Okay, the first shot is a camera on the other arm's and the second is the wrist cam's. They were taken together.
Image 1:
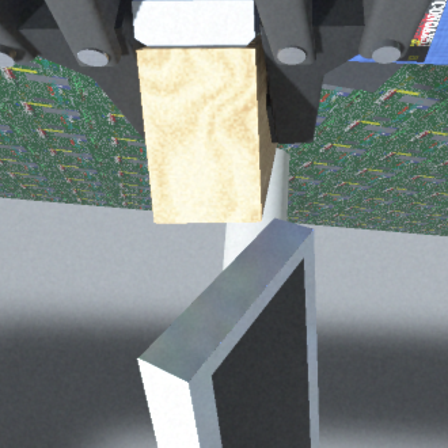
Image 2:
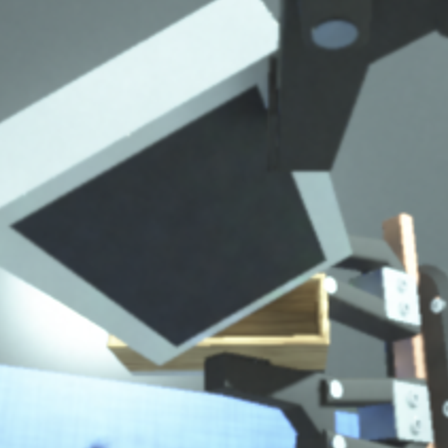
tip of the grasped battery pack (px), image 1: (240, 283)
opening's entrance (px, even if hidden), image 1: (232, 166)
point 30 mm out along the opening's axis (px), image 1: (238, 277)
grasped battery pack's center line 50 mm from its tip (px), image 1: (254, 425)
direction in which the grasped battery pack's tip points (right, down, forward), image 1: [-0.02, -0.91, -0.41]
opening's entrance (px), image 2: (216, 309)
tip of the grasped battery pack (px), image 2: (244, 287)
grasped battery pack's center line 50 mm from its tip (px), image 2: (185, 211)
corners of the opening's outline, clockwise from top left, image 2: (118, 285), (317, 281), (319, 335), (114, 338)
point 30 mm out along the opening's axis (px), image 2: (204, 275)
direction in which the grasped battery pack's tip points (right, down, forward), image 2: [0.23, 0.44, 0.87]
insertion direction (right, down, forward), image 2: [0.08, 0.46, 0.88]
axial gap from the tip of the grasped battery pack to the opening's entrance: 25.6 mm
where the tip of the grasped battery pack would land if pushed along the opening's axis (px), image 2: (250, 315)
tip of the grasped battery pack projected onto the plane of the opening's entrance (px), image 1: (234, 181)

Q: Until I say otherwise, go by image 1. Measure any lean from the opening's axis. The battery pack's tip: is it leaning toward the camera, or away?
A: toward

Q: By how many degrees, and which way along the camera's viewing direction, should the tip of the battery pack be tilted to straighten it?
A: 9° away from the camera

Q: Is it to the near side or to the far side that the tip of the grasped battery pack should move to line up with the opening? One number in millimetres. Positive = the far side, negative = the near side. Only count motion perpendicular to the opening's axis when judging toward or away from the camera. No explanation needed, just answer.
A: +9.4

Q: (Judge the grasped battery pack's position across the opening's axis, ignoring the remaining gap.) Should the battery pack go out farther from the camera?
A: Yes

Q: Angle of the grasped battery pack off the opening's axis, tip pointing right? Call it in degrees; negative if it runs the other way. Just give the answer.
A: -2

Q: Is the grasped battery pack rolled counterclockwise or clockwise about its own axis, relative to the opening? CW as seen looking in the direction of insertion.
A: counterclockwise

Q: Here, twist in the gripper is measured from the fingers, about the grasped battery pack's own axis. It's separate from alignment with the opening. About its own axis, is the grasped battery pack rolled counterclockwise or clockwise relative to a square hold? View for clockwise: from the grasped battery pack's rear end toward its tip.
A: counterclockwise

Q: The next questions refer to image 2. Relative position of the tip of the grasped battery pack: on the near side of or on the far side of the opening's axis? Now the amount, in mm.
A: near side, 4.2 mm

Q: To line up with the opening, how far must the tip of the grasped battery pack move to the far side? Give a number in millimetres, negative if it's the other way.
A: +4.2
